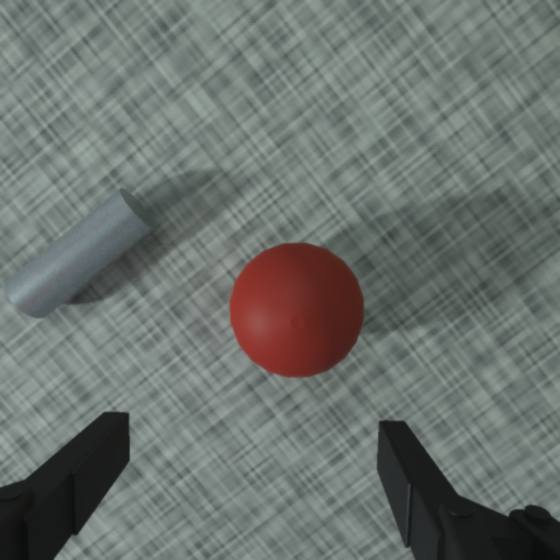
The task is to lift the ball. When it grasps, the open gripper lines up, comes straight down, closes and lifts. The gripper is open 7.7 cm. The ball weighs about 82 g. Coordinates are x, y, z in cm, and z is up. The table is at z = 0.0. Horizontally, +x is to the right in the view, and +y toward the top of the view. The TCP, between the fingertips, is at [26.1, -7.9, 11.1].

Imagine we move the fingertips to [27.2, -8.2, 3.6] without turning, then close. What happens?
It slips out as the fingers close.

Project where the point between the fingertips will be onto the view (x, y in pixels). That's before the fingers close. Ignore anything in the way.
[290, 375]

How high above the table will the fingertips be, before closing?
3.6 cm
